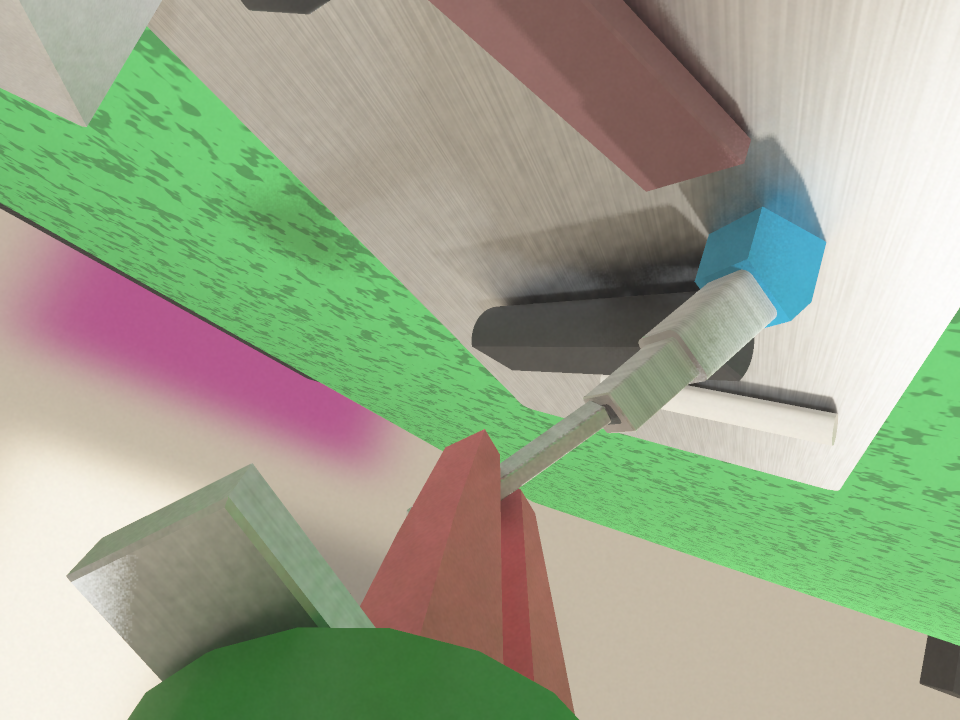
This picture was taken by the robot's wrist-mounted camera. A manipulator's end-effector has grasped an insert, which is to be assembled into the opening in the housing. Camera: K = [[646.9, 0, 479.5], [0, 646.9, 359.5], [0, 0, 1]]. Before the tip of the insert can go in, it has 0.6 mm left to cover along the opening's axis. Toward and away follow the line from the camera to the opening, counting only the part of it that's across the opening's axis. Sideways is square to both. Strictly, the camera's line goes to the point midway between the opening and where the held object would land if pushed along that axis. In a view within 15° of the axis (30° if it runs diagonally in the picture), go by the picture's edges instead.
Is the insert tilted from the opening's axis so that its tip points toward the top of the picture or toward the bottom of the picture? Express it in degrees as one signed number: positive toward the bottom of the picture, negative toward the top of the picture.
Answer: 5
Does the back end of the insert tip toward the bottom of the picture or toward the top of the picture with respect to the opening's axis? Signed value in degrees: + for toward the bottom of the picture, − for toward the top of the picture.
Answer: -5
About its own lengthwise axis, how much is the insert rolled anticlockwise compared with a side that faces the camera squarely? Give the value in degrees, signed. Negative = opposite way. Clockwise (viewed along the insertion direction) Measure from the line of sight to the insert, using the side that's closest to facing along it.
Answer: -28
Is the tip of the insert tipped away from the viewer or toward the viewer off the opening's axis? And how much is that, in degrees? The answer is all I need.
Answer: toward, 7°
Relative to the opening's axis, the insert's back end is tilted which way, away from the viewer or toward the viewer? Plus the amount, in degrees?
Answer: away, 7°
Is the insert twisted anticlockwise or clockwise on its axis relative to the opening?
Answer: clockwise
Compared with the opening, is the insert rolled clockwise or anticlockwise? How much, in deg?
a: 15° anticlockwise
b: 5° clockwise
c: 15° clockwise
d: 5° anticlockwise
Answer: c
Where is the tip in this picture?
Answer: [601, 410]
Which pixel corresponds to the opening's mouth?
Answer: [607, 414]
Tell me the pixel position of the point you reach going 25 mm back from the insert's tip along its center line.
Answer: [514, 471]
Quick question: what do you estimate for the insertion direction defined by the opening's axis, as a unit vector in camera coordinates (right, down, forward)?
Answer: [0.76, -0.57, 0.31]
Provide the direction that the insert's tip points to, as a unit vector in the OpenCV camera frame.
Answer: [0.82, -0.54, 0.19]
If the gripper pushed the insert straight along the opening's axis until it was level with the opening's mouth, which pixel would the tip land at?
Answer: [603, 408]
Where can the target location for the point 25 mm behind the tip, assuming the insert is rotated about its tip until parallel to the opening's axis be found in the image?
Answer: [522, 477]
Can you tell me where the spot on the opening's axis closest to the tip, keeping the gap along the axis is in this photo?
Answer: [605, 416]
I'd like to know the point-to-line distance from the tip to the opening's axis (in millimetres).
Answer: 1.8 mm
